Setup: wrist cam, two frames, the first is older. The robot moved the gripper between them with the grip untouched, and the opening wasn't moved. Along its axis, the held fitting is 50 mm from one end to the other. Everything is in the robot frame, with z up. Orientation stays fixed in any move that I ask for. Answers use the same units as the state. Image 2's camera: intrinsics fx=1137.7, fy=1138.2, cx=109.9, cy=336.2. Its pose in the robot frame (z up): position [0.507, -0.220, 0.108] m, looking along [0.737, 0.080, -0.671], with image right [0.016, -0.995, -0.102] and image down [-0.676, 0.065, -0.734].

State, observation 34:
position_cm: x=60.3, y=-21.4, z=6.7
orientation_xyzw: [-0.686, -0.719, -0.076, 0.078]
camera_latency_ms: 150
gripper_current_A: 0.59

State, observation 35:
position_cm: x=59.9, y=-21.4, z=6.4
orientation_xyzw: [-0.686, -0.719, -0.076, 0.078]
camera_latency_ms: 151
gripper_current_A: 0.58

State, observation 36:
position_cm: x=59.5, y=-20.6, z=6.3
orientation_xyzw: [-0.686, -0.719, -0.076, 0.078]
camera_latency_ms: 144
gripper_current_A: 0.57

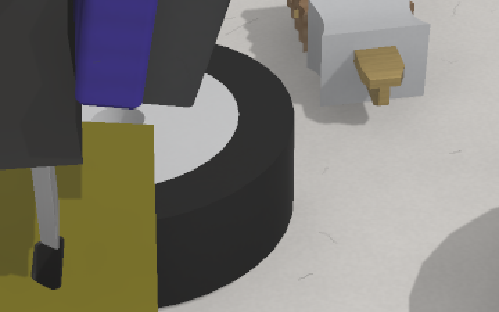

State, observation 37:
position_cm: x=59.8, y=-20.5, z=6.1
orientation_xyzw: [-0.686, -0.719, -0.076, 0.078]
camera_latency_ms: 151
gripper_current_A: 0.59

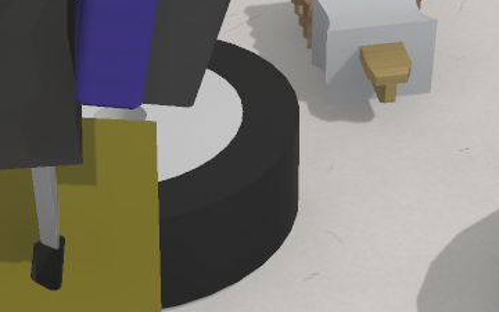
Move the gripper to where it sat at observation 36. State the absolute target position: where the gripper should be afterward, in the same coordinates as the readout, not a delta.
x=59.5, y=-20.6, z=6.3
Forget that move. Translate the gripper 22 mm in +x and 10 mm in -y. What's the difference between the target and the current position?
x=2.2, y=-1.0, z=0.0
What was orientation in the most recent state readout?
[-0.686, -0.719, -0.076, 0.078]
